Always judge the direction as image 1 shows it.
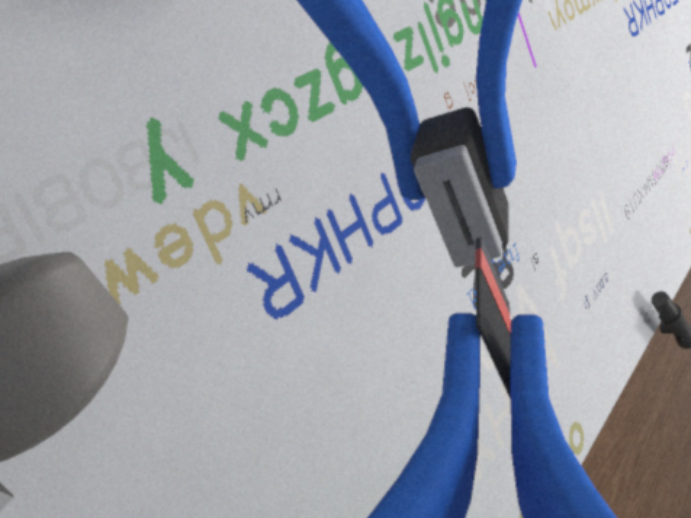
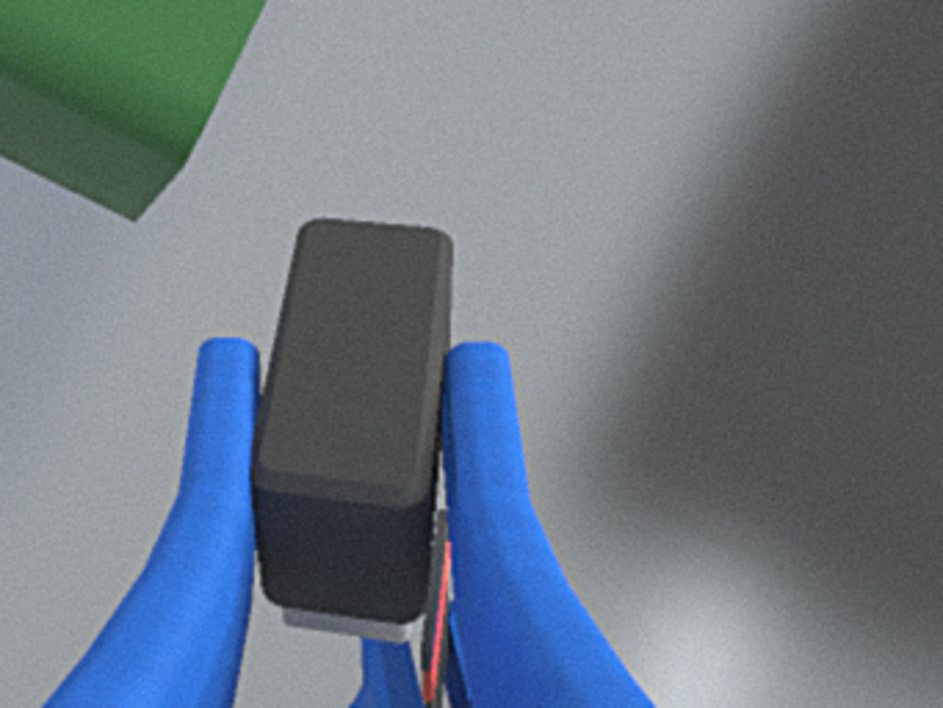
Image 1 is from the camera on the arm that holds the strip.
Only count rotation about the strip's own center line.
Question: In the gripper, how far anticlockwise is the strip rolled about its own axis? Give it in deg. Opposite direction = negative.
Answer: 20.0
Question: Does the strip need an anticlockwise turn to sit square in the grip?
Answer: No
